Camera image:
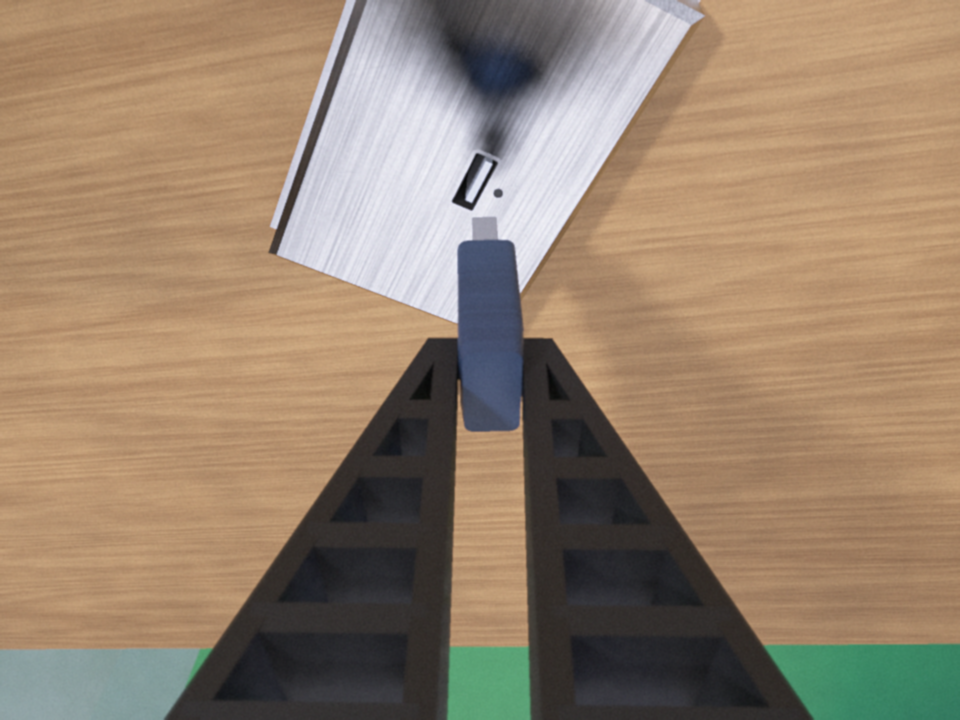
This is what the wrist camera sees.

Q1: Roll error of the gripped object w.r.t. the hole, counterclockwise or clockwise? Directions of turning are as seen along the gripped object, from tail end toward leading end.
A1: Counterclockwise

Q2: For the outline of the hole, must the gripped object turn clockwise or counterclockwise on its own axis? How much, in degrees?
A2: Clockwise, 25.5°

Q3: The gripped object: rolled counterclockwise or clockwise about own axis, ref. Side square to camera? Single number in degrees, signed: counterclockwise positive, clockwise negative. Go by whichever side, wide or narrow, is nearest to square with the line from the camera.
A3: -2.3

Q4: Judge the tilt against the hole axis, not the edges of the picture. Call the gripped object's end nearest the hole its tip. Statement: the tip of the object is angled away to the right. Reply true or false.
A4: false

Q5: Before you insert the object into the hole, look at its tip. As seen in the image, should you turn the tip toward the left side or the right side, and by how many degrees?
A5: The right side, 3.3 degrees

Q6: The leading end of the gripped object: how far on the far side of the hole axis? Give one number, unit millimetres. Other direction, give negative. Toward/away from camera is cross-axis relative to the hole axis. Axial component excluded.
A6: 2

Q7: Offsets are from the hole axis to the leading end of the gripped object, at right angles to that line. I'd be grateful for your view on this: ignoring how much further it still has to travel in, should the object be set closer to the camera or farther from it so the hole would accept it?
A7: closer

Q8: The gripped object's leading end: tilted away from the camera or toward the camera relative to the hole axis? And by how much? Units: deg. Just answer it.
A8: Away, 0.9°

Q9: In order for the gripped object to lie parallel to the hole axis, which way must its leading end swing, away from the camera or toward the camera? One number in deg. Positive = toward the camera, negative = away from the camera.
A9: 0.9

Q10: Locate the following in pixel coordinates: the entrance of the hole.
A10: (474, 182)

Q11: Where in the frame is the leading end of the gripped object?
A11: (484, 244)

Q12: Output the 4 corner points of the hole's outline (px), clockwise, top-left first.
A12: (476, 151), (499, 161), (472, 211), (450, 202)

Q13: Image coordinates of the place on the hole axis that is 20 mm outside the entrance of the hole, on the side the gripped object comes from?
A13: (470, 238)

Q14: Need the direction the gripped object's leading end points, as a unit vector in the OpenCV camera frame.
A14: [-0.02, -0.66, 0.75]

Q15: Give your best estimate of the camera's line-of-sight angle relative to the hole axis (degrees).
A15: 29.7°

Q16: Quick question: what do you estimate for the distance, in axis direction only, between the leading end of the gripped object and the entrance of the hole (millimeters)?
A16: 18 mm

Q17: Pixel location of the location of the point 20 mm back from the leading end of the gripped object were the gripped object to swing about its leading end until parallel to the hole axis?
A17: (480, 312)

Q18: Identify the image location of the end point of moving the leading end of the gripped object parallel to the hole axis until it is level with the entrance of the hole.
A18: (486, 194)
